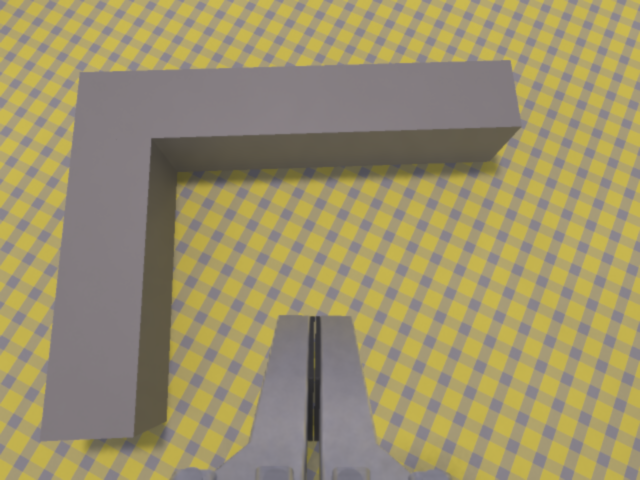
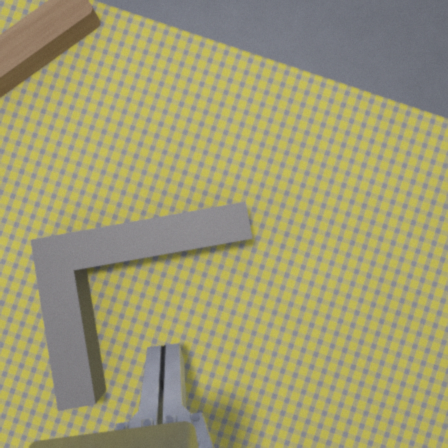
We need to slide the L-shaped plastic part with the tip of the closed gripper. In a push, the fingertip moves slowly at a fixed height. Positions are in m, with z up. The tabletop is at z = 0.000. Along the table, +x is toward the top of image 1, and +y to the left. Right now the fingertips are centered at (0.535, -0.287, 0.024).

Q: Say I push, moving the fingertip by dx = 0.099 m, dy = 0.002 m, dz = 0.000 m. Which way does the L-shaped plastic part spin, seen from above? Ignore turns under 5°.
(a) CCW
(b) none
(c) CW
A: a

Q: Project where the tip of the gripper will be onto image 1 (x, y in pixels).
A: (310, 65)

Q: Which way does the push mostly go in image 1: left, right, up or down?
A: up

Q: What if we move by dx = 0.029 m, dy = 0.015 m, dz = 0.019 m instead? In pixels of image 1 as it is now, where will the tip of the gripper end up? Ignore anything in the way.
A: (260, 238)
